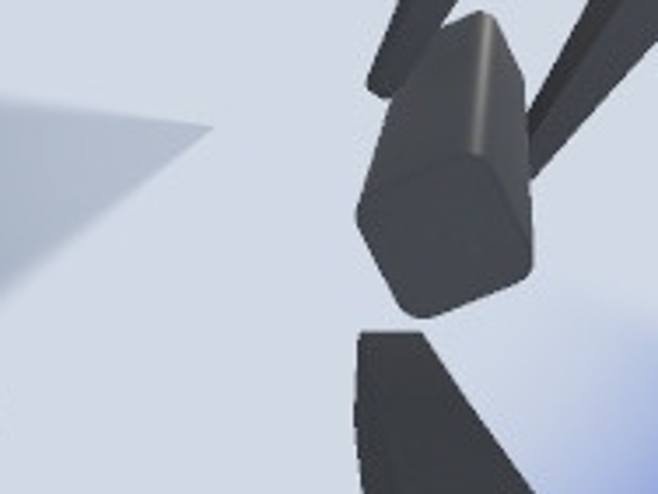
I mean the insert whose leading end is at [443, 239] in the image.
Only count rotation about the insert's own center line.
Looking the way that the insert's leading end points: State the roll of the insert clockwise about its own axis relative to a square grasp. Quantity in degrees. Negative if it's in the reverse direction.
-28.4

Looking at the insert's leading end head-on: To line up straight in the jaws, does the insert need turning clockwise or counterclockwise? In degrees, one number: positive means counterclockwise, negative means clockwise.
28.4

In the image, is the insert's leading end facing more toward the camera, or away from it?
toward

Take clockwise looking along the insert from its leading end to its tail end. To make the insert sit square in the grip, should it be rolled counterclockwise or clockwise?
counterclockwise

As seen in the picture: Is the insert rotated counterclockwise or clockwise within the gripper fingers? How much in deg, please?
clockwise, 28.4°
